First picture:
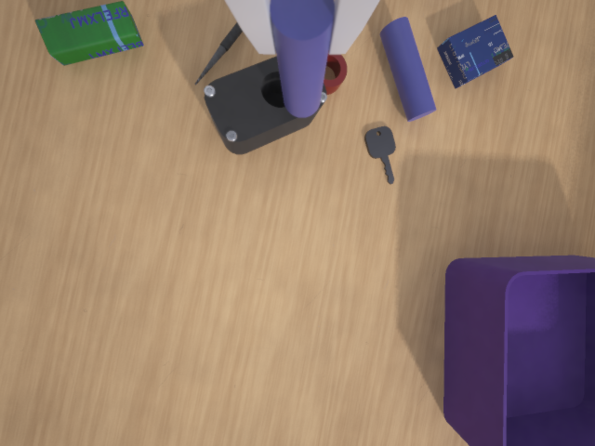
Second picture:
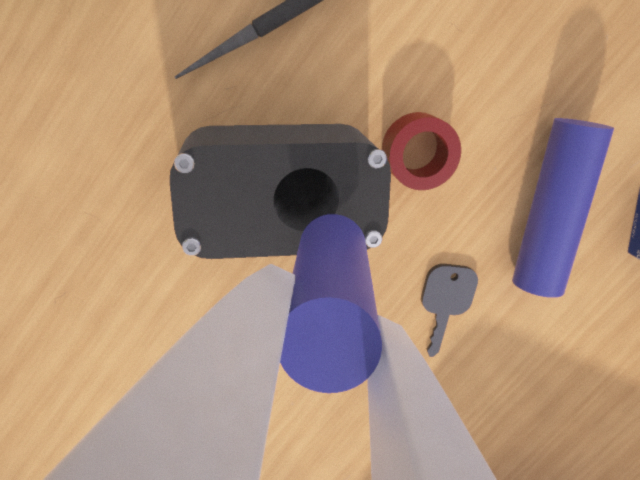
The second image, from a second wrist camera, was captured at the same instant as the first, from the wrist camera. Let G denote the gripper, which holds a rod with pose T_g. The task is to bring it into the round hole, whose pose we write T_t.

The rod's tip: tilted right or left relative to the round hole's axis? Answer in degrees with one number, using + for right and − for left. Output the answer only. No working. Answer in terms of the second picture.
7
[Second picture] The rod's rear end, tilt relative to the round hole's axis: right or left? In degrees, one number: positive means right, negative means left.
-7
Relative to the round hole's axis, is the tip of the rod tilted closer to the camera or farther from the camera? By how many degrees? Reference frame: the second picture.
Farther, 8°
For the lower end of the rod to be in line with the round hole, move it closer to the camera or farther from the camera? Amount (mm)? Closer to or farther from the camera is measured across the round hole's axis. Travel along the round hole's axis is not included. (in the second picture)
Closer, 16 mm
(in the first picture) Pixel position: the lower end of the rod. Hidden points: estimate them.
[302, 99]
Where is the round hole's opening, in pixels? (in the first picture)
[278, 89]
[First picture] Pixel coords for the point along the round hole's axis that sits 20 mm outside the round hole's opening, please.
[282, 73]
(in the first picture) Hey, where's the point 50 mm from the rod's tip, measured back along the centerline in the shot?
[302, 48]
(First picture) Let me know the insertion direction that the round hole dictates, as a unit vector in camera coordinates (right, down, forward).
[-0.19, -0.01, 0.98]
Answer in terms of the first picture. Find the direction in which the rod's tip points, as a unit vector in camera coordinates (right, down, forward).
[0.00, 0.00, 1.00]
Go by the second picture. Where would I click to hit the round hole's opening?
[306, 200]
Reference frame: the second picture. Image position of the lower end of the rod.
[332, 246]
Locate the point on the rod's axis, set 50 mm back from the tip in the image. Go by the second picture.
[330, 304]
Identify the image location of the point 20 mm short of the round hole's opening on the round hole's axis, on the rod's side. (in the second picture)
[313, 219]
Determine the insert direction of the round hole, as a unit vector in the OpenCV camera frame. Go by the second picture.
[-0.13, -0.37, 0.92]
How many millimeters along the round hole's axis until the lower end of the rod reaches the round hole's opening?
9 mm
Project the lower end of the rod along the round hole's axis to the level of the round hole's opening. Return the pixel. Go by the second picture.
[328, 236]
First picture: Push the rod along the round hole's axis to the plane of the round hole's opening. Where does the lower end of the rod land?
[299, 105]
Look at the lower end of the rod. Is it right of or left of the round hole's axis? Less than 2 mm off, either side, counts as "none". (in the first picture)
Right
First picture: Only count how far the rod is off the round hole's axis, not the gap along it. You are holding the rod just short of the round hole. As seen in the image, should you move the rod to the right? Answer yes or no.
No
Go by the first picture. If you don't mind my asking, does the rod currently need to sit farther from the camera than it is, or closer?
farther
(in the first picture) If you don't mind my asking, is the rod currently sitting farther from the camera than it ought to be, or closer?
closer
